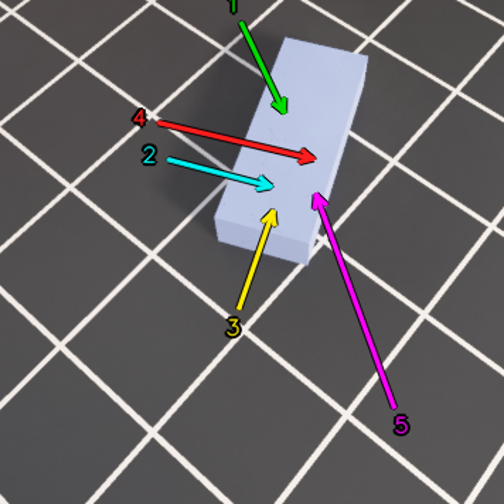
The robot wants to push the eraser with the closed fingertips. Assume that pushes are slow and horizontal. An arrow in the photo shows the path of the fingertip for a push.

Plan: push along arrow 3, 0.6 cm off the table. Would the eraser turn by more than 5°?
No.
